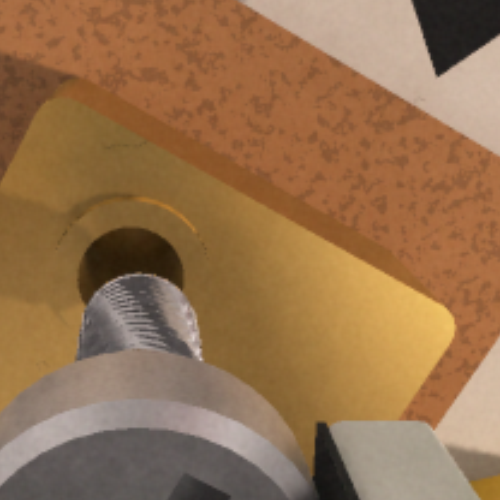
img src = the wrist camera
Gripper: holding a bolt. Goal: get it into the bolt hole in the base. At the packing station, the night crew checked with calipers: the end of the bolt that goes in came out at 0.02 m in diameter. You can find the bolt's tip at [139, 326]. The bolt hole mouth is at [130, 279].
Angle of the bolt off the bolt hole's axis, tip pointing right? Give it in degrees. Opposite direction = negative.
0.0
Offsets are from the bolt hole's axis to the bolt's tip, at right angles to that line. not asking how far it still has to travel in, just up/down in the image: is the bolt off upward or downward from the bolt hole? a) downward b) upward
a
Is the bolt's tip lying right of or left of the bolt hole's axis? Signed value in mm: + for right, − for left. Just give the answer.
1.7
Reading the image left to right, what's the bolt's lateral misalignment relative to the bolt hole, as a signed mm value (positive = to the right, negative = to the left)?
+1.7 mm
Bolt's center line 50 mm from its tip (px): [139, 443]
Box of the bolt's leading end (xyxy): [87, 275, 191, 376]
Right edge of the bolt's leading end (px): [192, 326]
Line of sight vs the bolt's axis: 17.2°
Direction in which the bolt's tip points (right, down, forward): [0.00, -0.33, 0.94]
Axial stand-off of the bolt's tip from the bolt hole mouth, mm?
Can't tell exactly when looking along the axis: probably 8 to 30 mm. A side view would settle it.
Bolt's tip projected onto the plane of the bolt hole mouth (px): [139, 287]
